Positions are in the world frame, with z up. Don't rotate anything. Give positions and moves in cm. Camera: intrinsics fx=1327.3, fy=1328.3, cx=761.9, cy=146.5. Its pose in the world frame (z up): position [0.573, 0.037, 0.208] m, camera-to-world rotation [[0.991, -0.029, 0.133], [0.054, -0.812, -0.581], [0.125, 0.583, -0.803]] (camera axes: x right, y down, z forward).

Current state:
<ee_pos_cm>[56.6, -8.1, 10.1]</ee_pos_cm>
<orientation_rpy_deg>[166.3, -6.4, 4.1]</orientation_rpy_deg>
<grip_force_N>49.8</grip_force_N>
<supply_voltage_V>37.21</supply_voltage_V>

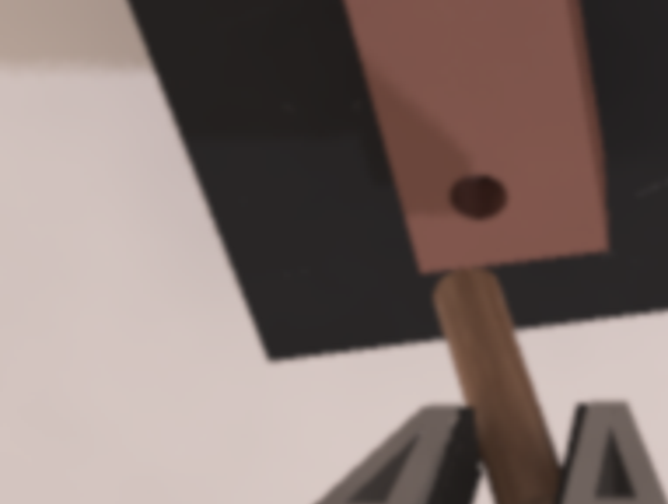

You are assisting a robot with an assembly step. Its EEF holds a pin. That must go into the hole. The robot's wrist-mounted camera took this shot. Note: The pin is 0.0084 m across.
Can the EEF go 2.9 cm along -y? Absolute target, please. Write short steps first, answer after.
Now at [56.6, -8.1, 10.1]
Move by [0.0, -2.9, 0.0]
x: 56.6 + 0.0 = 56.6
y: -8.1 - 2.9 = -11.0
z: 10.1 + 0.0 = 10.1
So: [56.6, -11.0, 10.1]
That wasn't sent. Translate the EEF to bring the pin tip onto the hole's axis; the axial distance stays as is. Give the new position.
[56.6, -8.4, 10.1]
